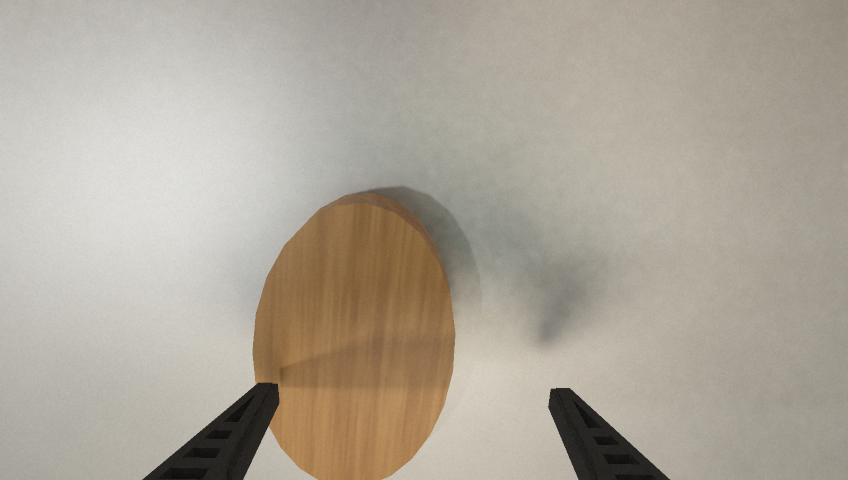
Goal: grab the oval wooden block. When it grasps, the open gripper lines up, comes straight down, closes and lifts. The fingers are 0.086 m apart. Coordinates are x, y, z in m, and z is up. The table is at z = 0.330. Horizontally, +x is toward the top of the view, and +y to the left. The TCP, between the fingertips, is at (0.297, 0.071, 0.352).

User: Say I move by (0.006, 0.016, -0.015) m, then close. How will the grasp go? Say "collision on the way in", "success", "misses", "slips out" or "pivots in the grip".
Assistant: success
